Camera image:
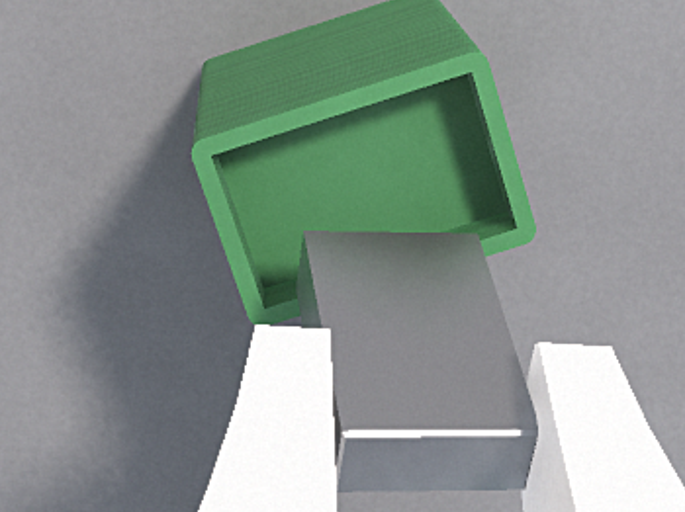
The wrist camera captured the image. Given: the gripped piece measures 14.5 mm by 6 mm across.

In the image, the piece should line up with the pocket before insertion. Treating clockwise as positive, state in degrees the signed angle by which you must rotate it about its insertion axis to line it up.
-22°
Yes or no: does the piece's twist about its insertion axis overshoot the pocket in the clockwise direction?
Yes
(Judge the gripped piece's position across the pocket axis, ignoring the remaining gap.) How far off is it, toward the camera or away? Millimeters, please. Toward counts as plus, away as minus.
-5 mm
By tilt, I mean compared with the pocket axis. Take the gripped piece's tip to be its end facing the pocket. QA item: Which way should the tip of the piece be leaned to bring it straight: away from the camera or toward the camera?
The tip should be leaned 22° away from the camera.
